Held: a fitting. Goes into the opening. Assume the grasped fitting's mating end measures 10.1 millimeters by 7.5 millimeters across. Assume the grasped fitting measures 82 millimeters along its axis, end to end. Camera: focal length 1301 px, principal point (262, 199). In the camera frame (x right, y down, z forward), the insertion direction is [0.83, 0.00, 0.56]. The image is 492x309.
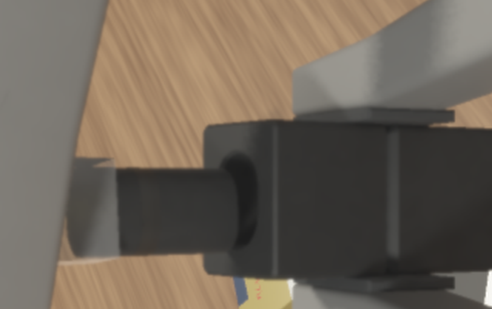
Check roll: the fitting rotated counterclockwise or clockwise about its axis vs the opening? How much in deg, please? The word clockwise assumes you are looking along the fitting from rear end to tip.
Counterclockwise, 6°
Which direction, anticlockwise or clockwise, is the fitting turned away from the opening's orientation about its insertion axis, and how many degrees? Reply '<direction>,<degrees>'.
anticlockwise,6
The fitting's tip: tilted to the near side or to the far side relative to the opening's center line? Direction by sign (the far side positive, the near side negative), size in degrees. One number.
-5
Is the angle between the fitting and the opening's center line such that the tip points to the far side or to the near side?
Near side
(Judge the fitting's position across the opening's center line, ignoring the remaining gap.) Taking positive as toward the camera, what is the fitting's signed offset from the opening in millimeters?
-1 mm
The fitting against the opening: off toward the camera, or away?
away
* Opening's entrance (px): (236, 199)
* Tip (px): (223, 210)
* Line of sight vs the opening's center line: 57°
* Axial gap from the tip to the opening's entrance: 1 mm
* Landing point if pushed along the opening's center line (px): (231, 210)
